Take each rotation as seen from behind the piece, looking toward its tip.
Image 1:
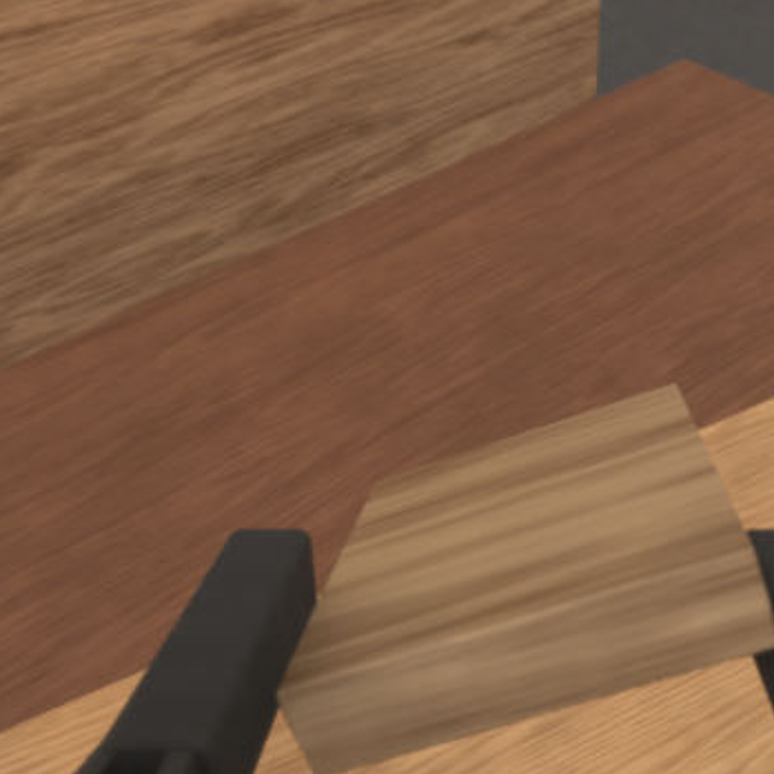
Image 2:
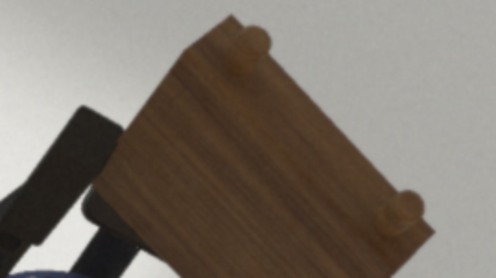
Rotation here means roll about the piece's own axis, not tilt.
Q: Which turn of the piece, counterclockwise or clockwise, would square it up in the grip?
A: Clockwise
